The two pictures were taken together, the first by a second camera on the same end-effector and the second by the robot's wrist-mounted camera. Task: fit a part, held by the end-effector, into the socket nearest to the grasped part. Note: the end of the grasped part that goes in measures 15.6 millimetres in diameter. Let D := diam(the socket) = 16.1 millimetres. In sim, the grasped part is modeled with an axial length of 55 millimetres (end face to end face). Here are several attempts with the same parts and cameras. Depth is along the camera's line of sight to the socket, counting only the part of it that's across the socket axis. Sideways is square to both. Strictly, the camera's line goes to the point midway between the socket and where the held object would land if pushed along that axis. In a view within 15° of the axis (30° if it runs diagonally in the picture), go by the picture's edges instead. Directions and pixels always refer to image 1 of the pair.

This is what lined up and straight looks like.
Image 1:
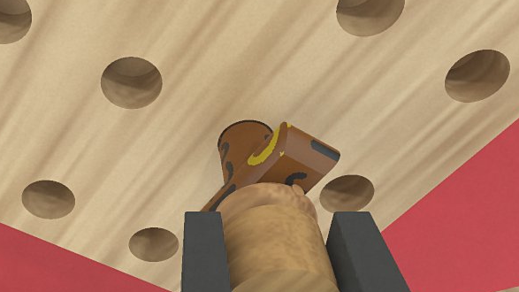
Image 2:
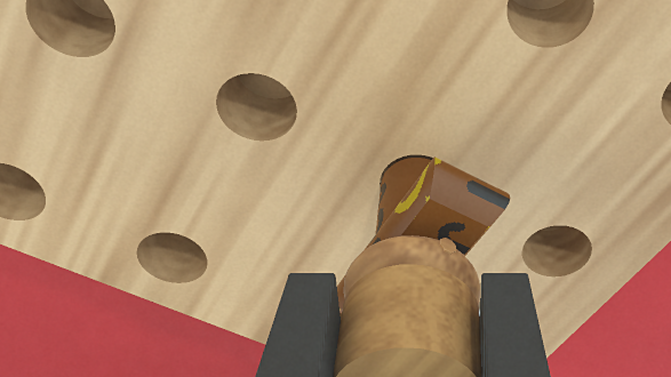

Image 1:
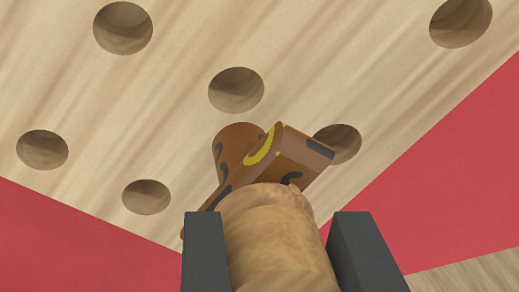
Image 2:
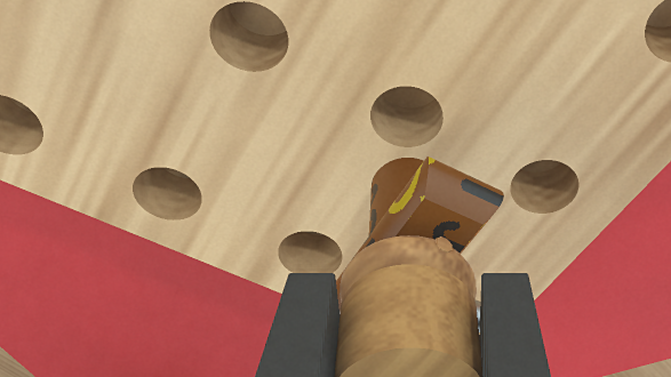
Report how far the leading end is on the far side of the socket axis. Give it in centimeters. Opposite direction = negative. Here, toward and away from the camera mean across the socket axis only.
0.94
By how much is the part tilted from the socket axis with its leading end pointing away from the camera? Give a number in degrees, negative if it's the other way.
-1
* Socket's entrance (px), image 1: [235, 91]
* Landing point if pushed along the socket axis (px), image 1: [234, 118]
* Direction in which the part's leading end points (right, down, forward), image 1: [-0.04, -0.60, 0.80]

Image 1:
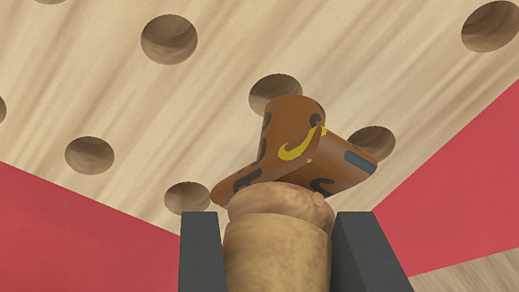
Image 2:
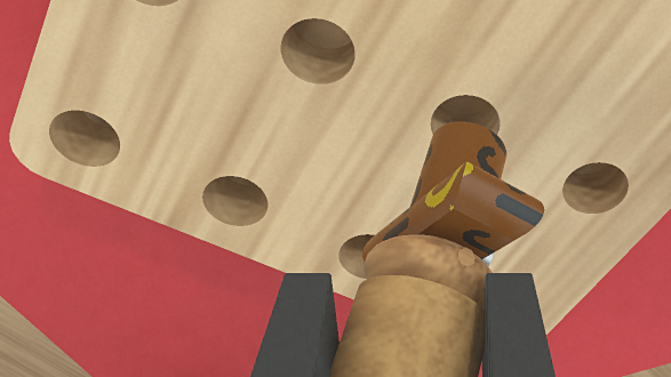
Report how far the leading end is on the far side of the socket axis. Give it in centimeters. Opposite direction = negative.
-0.83
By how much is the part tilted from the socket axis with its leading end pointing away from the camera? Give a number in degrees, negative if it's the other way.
-12
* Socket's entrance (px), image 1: [275, 96]
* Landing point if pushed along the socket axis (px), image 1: [280, 70]
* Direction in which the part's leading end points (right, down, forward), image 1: [0.24, -0.80, 0.55]

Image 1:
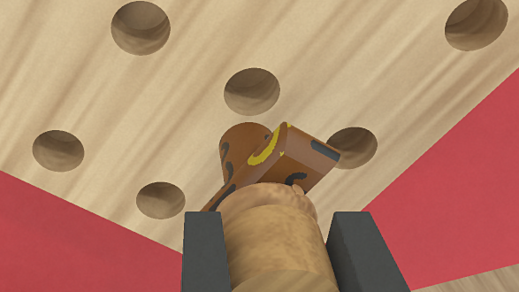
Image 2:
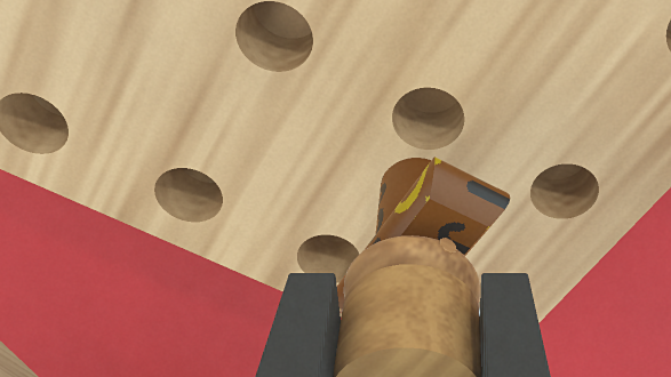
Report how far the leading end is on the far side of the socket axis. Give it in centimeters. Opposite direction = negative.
0.83
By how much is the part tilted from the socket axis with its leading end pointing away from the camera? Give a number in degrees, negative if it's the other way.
-2
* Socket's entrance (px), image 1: [251, 92]
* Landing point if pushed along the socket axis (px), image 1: [241, 119]
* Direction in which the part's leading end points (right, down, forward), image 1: [0.00, -0.60, 0.80]
